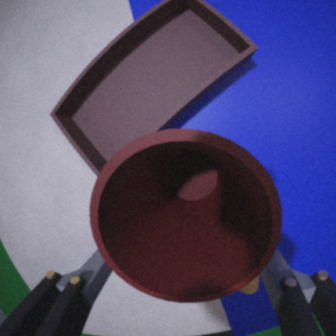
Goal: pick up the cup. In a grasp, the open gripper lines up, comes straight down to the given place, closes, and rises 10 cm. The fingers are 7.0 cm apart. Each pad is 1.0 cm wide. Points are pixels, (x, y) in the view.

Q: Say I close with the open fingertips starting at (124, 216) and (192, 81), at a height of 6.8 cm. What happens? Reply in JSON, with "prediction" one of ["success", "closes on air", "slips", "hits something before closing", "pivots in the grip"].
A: {"prediction": "hits something before closing"}
